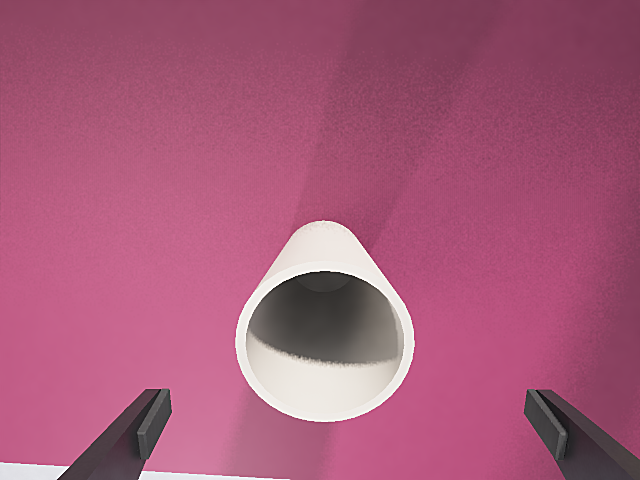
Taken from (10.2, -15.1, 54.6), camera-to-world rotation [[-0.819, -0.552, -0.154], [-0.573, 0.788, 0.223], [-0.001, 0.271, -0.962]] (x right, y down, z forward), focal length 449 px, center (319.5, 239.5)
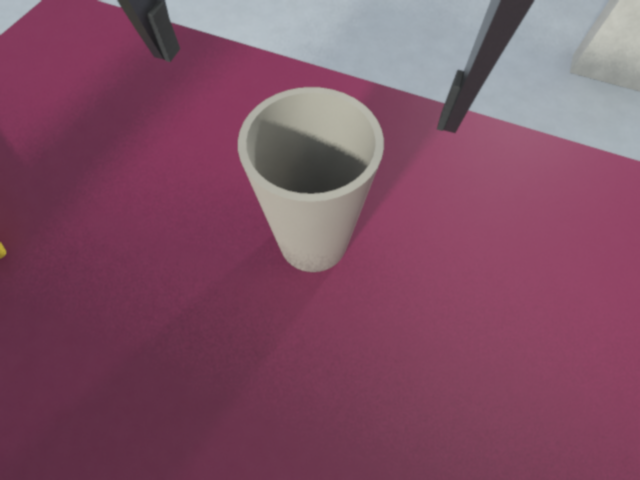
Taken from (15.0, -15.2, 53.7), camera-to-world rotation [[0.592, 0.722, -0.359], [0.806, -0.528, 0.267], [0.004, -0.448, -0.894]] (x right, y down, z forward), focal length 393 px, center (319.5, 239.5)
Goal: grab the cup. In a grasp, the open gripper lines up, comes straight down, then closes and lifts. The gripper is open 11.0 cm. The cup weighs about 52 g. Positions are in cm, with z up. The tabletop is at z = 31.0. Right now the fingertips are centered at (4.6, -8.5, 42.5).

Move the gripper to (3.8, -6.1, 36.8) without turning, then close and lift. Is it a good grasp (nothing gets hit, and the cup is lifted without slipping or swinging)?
No

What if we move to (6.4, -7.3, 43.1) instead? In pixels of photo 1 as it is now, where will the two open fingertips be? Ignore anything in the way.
(90, 409) and (459, 410)

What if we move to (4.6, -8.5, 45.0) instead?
(139, 461) and (568, 462)

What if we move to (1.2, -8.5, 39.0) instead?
(273, 388) and (550, 389)

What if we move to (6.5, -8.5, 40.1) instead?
(145, 333) and (455, 333)
